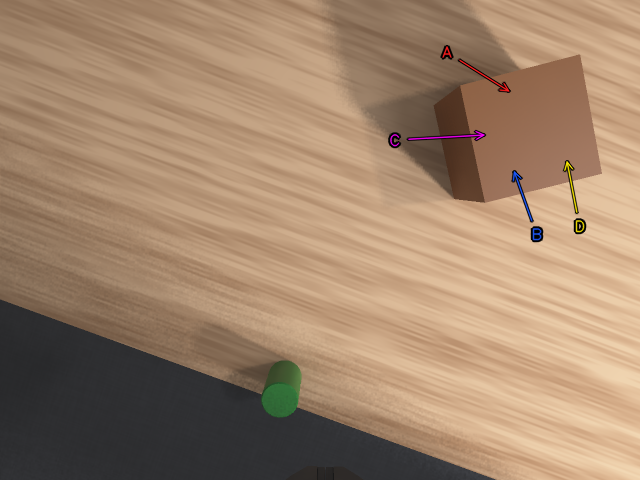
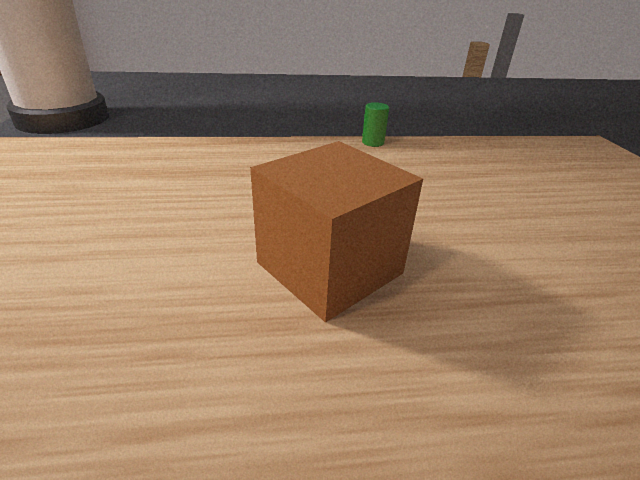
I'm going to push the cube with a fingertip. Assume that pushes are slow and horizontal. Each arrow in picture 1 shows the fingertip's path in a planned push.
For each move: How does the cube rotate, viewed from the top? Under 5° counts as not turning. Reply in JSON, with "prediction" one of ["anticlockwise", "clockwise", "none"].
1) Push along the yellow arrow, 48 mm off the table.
{"prediction": "anticlockwise"}
